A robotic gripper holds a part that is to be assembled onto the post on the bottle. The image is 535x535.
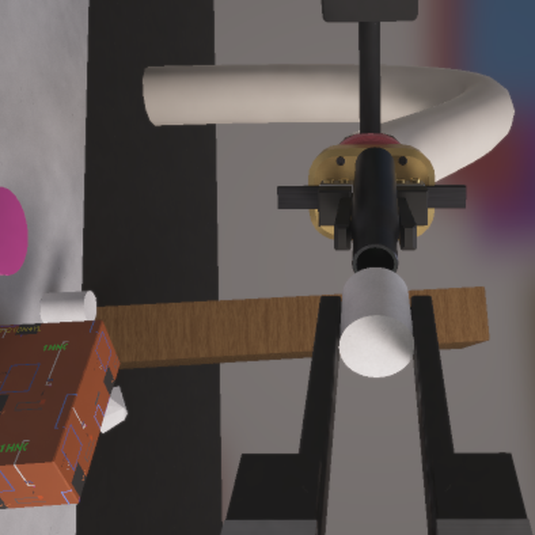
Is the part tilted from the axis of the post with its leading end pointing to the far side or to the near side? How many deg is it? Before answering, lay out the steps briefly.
If it were straight, the part would be seen about 32° from end-on
It's seen about 31° from end-on
Its tail end leans 32 - 31 = 1° to the near side, so its leading end points to the far side
So: far side, 1°

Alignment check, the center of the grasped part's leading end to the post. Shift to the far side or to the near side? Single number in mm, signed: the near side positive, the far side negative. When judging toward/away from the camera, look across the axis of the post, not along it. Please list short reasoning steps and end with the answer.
Leading end at x=375, y=296, post at x=375, y=264
Gap along the axis ≈ 25.5 mm
Pushed straight on, it lands at x=375, y=257
Its miss has a component of 6.8 px to the near side
Scale that way ≈ 2.46 px/mm
Offset = 6.8 / 2.46 = 2.8 mm
So: -2.8

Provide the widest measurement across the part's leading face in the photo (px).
66 px

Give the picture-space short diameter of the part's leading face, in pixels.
56 px

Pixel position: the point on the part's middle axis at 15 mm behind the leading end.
x=376, y=321

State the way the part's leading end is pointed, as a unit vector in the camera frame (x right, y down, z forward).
[-0.02, -0.47, 0.88]

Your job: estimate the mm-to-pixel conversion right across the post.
2.8

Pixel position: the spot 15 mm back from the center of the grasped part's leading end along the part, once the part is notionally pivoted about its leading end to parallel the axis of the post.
x=375, y=323
